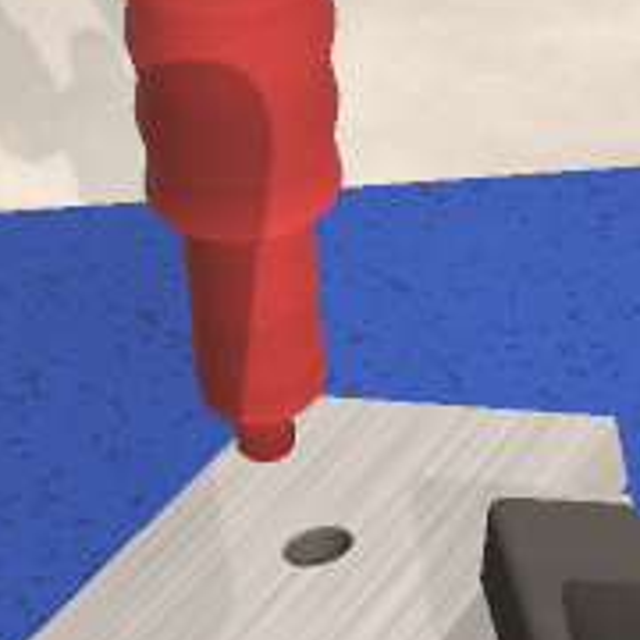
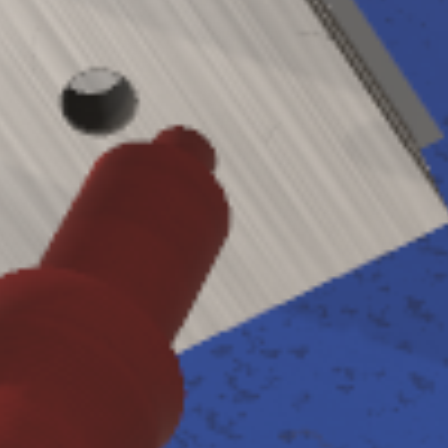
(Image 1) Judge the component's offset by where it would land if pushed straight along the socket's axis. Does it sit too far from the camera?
Yes.
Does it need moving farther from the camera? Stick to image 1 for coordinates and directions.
No.
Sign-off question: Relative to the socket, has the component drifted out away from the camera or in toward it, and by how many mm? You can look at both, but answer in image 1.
Out away from the camera, 5.3 mm
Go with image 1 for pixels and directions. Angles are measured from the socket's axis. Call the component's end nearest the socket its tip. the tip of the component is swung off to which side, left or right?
left
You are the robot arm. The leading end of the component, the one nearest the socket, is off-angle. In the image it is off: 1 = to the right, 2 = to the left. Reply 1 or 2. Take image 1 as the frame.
2
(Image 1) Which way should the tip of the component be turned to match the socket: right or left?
Right
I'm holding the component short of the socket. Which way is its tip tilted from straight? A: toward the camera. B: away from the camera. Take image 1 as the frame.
B
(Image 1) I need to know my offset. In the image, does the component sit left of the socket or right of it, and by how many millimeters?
Left of it, 1.9 mm
